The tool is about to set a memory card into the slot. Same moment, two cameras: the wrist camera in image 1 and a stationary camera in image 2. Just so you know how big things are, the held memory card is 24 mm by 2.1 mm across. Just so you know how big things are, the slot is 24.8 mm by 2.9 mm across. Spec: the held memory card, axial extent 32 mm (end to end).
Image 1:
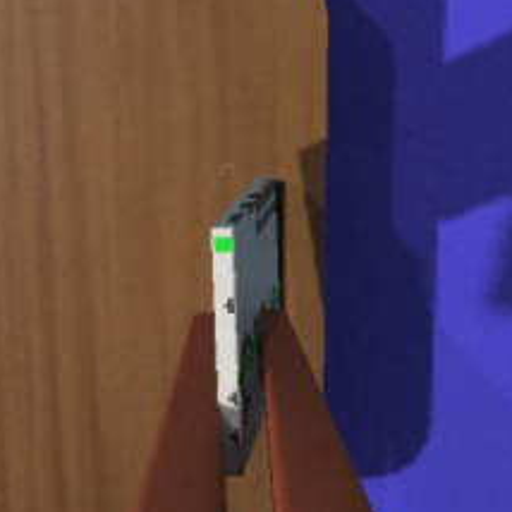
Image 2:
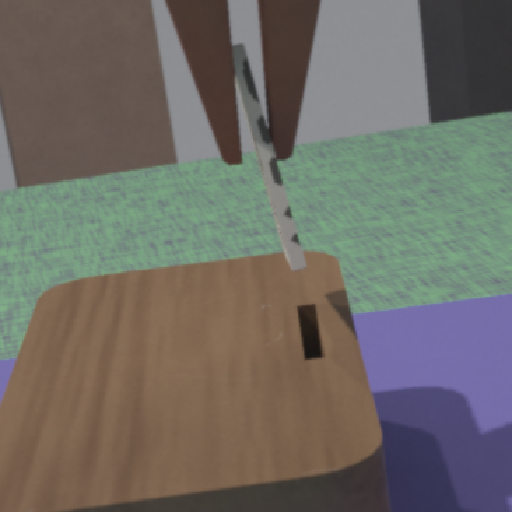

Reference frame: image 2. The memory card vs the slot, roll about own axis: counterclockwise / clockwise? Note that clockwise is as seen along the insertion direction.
Counterclockwise
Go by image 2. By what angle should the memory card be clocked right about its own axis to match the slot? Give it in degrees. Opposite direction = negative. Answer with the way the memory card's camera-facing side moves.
-3
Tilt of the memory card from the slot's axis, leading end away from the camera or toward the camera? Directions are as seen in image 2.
Toward
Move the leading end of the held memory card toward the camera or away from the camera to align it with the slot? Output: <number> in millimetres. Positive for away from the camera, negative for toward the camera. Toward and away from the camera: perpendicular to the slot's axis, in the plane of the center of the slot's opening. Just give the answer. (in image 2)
-3.8
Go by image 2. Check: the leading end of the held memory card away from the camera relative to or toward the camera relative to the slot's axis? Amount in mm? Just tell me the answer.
Away, 3.8 mm
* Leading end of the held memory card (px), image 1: (269, 272)
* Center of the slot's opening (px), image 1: (274, 270)
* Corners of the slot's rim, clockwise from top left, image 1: (263, 181), (285, 180), (285, 356), (263, 356)
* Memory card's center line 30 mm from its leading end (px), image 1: (230, 346)
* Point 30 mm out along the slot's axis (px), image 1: (279, 382)
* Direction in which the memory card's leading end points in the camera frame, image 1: [0.11, -0.07, 0.99]
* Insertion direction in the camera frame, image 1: [-0.03, -0.23, 0.97]
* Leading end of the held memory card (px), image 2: (295, 261)
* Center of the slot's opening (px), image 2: (310, 330)
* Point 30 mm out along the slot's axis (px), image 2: (283, 131)
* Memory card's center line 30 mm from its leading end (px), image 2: (238, 60)
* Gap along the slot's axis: 9.8 mm
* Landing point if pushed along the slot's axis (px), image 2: (303, 322)
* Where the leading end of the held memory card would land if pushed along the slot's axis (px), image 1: (268, 242)
